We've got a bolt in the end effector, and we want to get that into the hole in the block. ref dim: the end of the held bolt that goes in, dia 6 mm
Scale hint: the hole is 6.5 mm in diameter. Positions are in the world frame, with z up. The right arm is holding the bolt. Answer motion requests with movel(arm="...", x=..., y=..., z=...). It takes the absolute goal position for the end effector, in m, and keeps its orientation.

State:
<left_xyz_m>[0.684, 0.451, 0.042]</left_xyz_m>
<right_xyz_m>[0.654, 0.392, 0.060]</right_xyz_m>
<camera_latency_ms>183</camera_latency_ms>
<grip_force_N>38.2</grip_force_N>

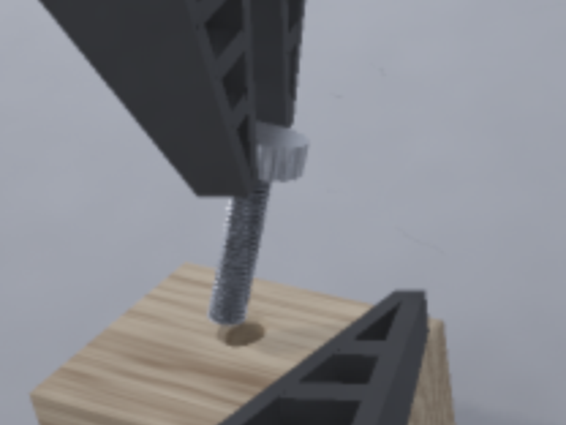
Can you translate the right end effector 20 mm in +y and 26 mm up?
movel(arm="right", x=0.654, y=0.412, z=0.086)
